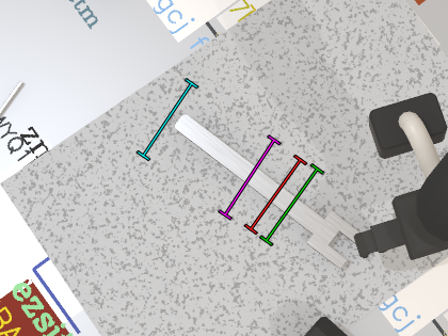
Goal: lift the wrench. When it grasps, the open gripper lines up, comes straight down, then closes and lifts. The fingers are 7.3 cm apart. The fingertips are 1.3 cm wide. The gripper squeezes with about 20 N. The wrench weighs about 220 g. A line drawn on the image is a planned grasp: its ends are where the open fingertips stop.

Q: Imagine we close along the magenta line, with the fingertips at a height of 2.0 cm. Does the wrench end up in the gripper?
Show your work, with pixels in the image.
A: Open fingertips: (225, 214) and (274, 140)
Way in: clear.
Between the pads: nothing. They close 1.1 cm short of it.
Answer: No
